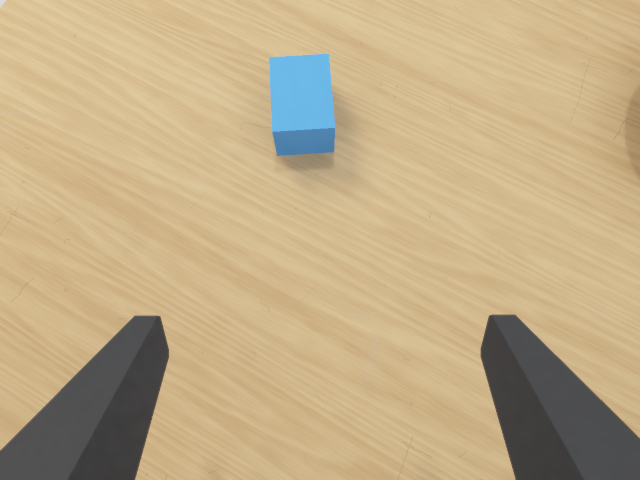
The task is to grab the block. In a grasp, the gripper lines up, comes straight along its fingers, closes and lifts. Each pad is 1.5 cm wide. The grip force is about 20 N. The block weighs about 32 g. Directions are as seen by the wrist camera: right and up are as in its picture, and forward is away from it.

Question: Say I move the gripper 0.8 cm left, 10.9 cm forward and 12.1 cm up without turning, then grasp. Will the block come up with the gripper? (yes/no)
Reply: no

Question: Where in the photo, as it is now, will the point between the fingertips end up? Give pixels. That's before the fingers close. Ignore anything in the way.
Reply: [305, 41]

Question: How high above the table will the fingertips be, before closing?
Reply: 4.1 cm

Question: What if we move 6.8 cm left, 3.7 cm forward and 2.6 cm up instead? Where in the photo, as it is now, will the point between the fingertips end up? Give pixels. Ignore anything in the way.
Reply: [121, 235]
